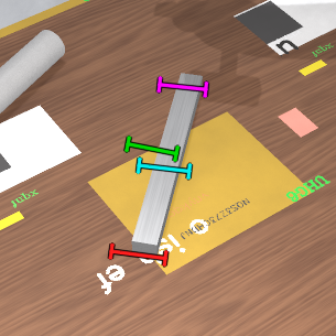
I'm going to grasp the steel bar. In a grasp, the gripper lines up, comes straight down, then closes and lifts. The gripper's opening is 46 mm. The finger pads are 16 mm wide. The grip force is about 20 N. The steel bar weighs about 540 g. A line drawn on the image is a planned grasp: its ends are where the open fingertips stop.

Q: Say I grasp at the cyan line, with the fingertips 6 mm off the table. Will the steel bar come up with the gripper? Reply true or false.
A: true
